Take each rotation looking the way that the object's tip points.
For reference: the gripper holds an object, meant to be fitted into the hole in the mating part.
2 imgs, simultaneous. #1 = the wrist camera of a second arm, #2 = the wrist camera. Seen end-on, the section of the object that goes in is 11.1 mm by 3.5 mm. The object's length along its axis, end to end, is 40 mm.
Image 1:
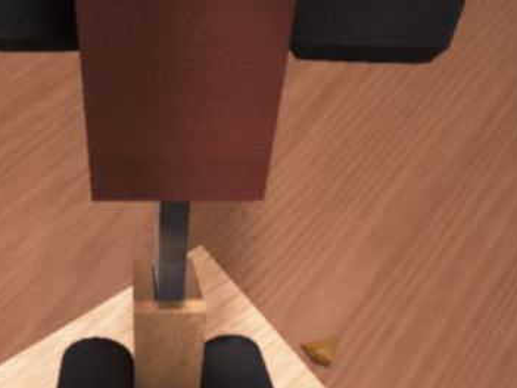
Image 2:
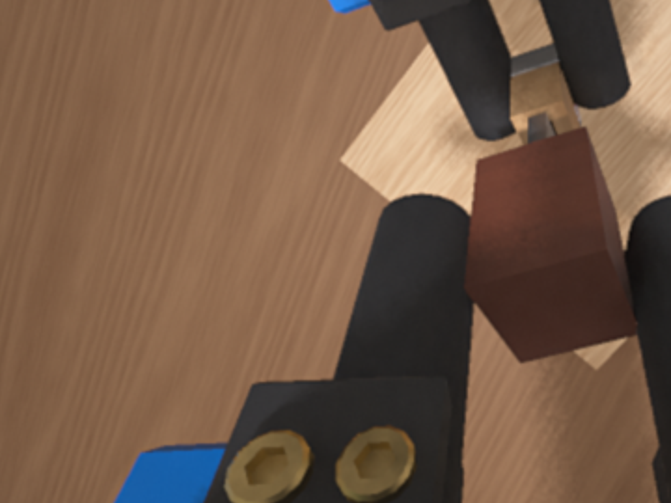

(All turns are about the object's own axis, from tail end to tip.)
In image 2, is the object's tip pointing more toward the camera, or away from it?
Away

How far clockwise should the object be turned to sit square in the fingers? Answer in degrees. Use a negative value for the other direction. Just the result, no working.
21

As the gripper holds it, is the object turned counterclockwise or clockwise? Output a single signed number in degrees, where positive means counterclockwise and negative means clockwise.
21
